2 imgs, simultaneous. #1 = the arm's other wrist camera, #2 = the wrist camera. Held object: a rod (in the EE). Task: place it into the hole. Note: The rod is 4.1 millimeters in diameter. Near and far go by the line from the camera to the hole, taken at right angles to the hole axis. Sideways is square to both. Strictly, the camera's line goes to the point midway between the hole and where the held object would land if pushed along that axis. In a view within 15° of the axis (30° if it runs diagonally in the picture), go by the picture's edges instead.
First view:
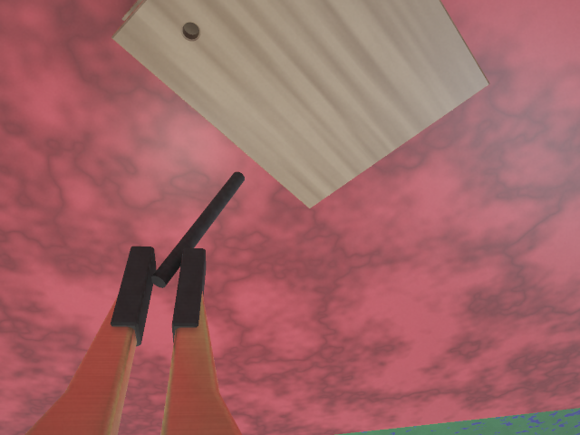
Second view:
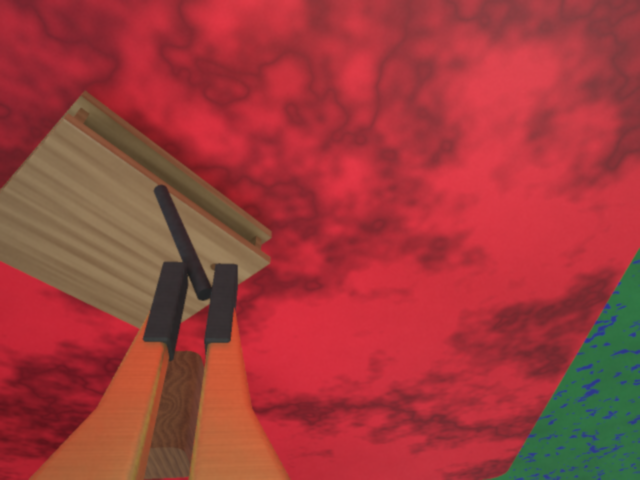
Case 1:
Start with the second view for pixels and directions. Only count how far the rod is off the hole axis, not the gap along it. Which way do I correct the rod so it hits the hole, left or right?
right
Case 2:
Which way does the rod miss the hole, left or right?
left
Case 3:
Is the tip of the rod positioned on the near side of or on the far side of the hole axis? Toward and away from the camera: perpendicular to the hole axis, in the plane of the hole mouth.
near side
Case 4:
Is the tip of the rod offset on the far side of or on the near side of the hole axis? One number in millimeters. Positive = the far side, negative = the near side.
-37
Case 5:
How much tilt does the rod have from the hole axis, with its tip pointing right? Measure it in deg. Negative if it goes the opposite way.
-23.5
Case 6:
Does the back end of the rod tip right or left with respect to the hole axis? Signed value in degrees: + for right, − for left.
23.5
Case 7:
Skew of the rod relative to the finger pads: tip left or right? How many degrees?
24.0° left
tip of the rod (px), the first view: (238, 177)
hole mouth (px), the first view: (190, 31)
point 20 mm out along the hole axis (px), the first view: (183, 63)
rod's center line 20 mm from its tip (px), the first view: (208, 216)
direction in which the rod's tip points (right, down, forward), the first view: [0.35, -0.62, 0.71]
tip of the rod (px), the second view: (160, 190)
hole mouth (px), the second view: (215, 268)
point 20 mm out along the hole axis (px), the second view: (208, 310)
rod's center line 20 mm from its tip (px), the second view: (177, 230)
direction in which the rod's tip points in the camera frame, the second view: [-0.47, -0.61, 0.64]
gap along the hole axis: 7 mm
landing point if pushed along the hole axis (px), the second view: (165, 177)
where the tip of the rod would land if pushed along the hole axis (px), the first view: (238, 164)
